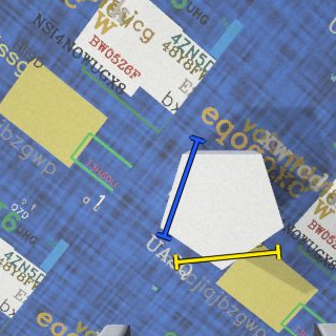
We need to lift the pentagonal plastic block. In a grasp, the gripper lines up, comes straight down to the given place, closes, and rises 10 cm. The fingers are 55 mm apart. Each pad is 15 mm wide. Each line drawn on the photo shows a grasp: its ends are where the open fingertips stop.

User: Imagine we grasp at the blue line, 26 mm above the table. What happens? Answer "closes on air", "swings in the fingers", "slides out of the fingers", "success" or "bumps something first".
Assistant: success
